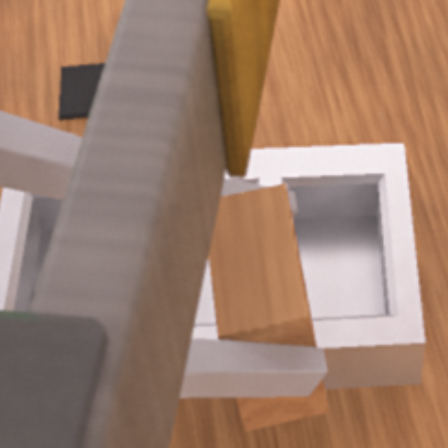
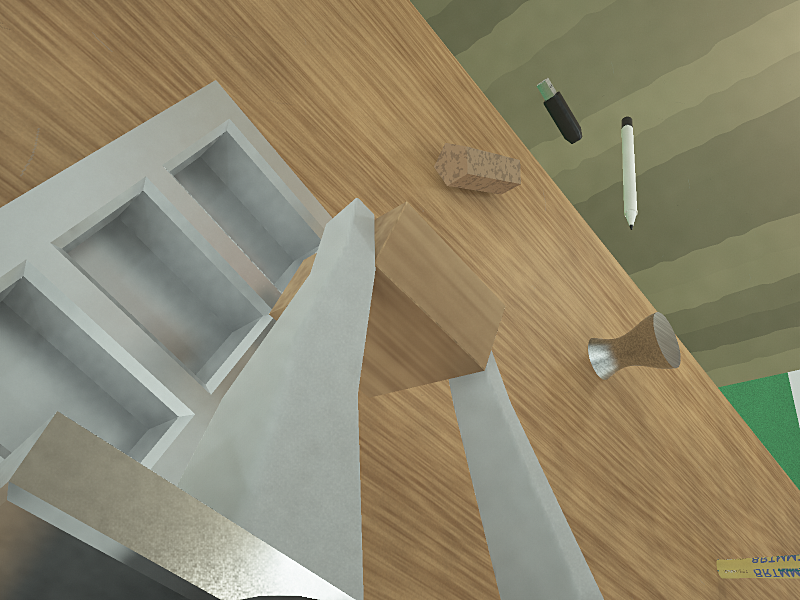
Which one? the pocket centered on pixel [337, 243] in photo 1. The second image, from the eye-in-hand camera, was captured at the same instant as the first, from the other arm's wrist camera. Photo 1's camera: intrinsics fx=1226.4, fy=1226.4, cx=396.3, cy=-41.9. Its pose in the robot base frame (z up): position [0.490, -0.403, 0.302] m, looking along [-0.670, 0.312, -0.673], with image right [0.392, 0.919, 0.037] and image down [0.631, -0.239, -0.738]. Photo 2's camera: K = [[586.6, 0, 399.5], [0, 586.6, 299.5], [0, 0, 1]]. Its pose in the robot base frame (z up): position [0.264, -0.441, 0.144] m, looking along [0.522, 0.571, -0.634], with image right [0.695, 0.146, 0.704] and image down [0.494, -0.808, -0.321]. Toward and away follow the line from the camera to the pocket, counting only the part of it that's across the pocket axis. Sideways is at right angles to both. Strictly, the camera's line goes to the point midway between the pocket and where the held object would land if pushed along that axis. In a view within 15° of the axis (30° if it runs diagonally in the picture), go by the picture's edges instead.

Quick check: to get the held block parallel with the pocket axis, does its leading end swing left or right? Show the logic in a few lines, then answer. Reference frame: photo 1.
Leading end at [277, 353]
30 mm back along its center line: [260, 284]
If it were straight, that would be at [273, 284]
The difference has a component of 13.1 px left
At about 4.43 px/mm, that's 13.1 / 4.43 = 3.0 mm
Its rear end leans asin(3.0 / 30) = 6° that way, so its leading end points right
=> left

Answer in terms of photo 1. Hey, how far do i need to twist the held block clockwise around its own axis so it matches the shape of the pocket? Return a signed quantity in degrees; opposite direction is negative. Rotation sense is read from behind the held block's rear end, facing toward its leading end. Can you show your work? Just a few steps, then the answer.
Across its leading end, its midline runs from [237, 362] to [316, 344]
Matched to the pocket, that would run from [237, 357] to [317, 349]
So it's rolled about 7° counterclockwise
=> 7

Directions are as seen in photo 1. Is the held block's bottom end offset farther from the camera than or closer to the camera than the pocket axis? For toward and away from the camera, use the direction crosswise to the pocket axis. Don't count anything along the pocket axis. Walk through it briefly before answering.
Photo 1: leading end at [277, 353], pocket at [337, 243]
Photo 2: leading end at [336, 329], pocket at [257, 207]
Let g be the gap along the axis, d the offset away from photo 1's camera, and s the offset to the right in photo 1
s ≈ -15.9 mm
In photo 1 it looks -26.0 mm out along the axis: 0.57 g + 0.82 d + 0.03 s = -26.0
In photo 2 it looks -4.1 mm out along the axis: 0.69 g - 0.05 d + 0.72 s = -4.1
Solving: g = 8.0 mm, d = -36.7 mm
=> closer

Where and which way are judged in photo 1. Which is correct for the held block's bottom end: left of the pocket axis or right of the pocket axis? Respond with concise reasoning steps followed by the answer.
Leading end at [277, 353], pocket at [337, 243]
Gap along the axis ≈ 8.2 mm
Pushed straight in, it lands at [278, 370]
Its miss has a component of 61.4 px left
Scale that way ≈ 3.86 px/mm
Offset = 61.4 / 3.86 = 15.9 mm
=> left
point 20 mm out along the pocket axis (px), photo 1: [337, 198]
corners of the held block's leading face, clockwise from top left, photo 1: [229, 298], [305, 282], [329, 412], [246, 431]
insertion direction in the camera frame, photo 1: [-0.04, 0.74, 0.67]
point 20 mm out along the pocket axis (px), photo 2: [300, 174]
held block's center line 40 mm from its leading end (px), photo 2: [441, 288]
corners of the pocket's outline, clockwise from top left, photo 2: [173, 168], [230, 127], [327, 240], [286, 290]
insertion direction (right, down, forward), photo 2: [-0.70, 0.32, 0.63]
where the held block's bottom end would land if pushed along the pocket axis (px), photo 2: [317, 338]
